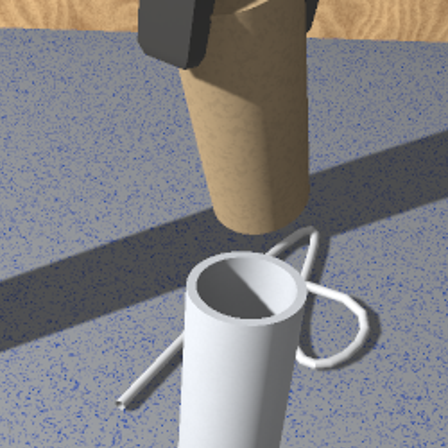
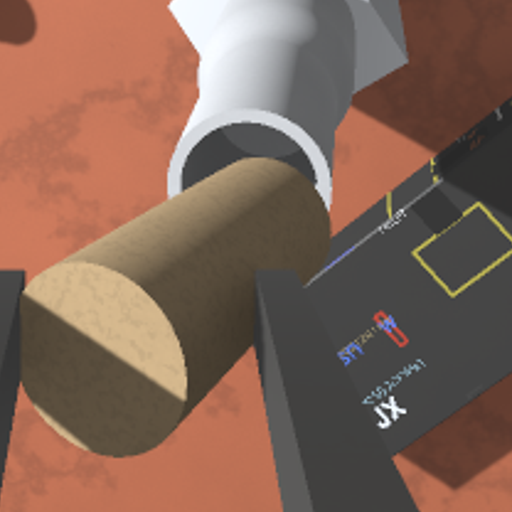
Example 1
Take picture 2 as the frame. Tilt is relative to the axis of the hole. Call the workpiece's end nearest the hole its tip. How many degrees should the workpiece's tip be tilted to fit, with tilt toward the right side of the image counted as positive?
-19°

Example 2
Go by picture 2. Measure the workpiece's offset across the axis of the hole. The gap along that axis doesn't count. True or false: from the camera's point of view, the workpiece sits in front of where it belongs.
True

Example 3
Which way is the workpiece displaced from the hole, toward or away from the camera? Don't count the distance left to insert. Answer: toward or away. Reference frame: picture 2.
toward

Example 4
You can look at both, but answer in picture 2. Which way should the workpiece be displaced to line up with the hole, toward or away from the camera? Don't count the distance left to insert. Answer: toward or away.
away

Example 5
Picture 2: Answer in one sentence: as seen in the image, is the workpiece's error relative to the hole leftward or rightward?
Its error is rightward.
